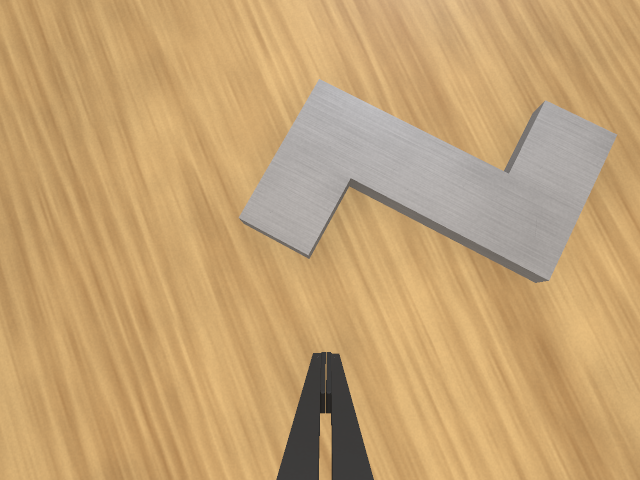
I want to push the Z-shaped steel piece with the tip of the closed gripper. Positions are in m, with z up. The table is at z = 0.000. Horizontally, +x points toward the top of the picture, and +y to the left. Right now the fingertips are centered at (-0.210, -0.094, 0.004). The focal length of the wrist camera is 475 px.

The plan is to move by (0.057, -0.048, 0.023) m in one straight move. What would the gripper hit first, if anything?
Nothing

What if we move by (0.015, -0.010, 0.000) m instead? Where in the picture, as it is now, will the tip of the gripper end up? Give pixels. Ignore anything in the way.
(355, 315)

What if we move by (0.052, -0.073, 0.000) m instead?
(535, 208)
